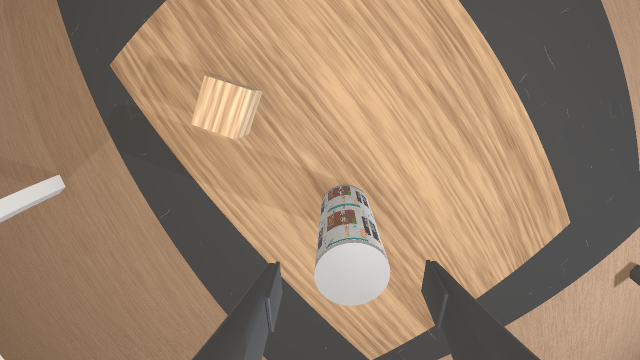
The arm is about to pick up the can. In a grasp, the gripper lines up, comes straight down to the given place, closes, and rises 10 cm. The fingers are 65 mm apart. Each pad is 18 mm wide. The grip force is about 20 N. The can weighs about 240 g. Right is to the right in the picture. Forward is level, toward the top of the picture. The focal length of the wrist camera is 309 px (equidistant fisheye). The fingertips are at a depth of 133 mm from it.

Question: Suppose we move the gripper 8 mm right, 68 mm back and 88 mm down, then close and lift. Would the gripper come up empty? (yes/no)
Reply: yes
